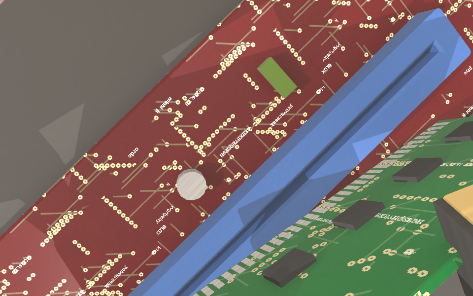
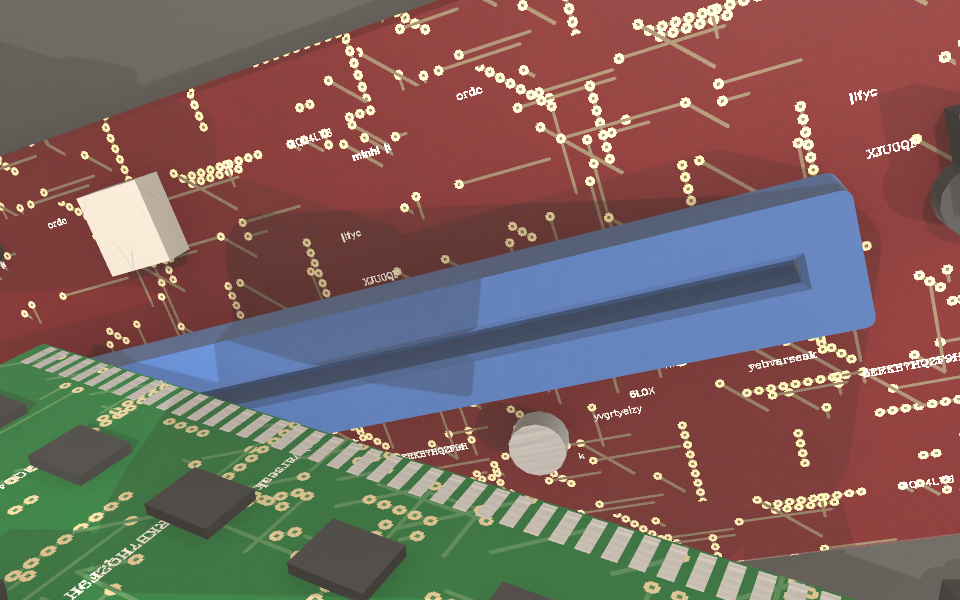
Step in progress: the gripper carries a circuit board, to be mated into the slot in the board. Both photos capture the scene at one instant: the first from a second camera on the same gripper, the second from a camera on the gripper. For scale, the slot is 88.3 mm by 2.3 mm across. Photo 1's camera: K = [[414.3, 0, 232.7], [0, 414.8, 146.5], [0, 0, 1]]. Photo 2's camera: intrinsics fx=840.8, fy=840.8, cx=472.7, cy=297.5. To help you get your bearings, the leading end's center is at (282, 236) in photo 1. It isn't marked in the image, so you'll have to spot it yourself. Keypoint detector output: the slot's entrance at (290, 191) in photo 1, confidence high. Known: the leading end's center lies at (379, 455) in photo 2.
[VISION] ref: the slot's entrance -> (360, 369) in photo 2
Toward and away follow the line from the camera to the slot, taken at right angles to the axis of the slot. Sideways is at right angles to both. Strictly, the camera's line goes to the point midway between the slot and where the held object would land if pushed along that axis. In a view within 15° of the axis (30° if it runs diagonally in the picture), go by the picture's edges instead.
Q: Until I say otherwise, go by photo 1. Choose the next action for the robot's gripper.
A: Swing the circuit board's tail end 13° to the left and 11° toward the bottom of the picture, pivoting on its leading end. Roll it 18° anticlockwise, as seen from its tail end. Move the circuit board 6.5 mm to the right and 3.4 mm toward the top of the picture. Then push it straight in.
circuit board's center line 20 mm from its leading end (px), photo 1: (357, 260)
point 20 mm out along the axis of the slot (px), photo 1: (326, 223)
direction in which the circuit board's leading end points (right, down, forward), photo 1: [-0.38, 0.04, 0.92]
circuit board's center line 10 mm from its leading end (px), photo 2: (303, 525)
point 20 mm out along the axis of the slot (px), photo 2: (280, 472)
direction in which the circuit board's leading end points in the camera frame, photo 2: [0.48, -0.39, 0.79]
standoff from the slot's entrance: 16.1 mm
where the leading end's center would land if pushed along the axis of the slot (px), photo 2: (427, 373)
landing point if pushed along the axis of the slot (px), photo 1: (260, 208)
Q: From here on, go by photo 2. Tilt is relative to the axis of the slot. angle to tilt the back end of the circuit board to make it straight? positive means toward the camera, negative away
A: +13°
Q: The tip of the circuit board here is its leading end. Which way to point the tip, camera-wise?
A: Away from the camera.
